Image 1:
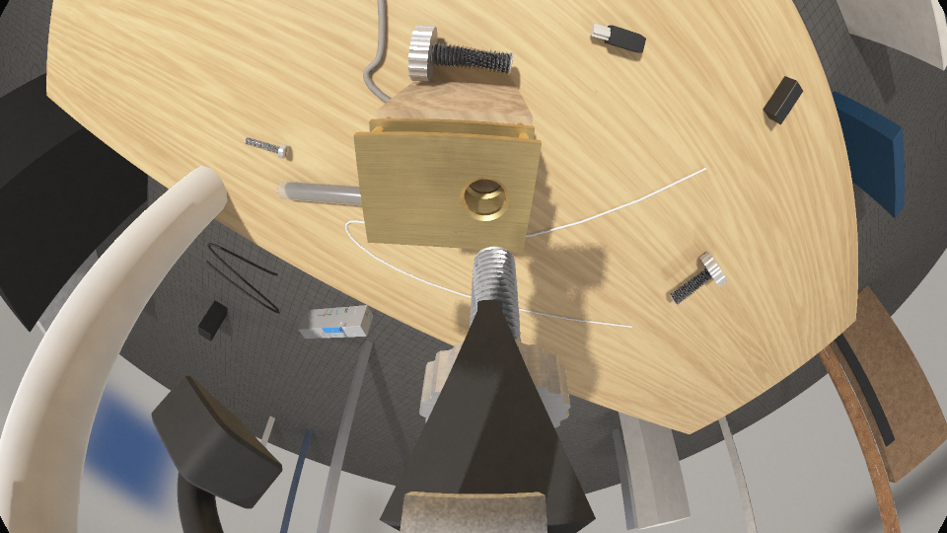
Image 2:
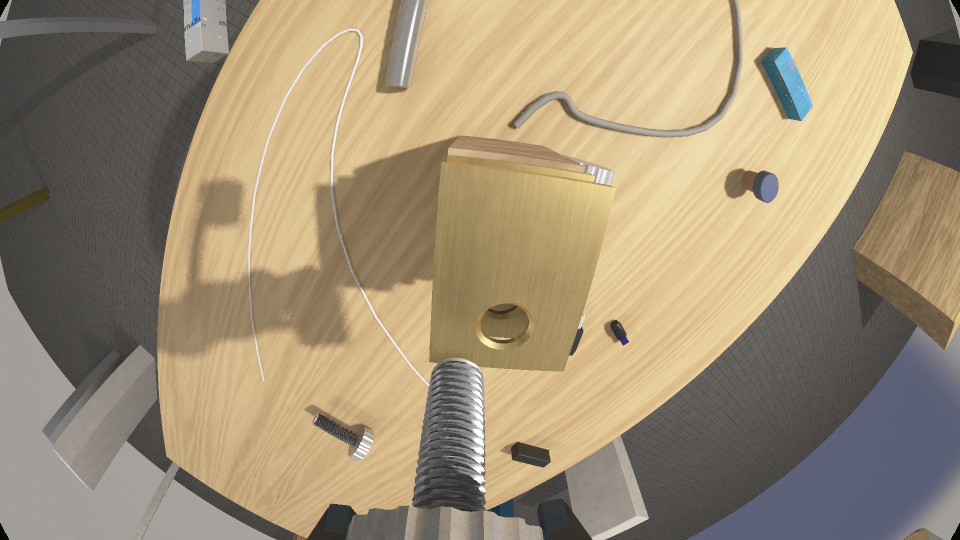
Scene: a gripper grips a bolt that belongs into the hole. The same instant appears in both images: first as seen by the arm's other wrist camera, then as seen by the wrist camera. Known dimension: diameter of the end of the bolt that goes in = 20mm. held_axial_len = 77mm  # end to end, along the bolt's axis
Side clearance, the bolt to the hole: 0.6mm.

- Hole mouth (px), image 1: (484, 199)
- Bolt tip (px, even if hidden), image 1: (494, 261)
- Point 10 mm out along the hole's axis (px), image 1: (484, 209)
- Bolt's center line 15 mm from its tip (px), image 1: (494, 283)
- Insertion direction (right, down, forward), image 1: [0.03, -0.65, 0.76]
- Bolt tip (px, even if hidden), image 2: (457, 376)
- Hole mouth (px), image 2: (504, 327)
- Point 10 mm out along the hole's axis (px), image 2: (506, 341)
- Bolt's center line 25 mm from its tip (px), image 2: (453, 429)
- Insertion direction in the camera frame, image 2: [-0.01, -0.44, 0.90]
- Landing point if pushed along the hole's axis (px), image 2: (460, 334)
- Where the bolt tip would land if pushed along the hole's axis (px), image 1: (493, 230)
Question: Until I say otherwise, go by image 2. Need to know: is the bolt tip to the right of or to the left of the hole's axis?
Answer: Left
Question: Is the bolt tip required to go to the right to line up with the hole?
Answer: Yes
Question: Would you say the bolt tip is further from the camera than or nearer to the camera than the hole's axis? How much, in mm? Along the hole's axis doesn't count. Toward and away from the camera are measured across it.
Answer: 4 mm further
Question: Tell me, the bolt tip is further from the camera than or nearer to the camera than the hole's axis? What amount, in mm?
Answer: 4 mm further
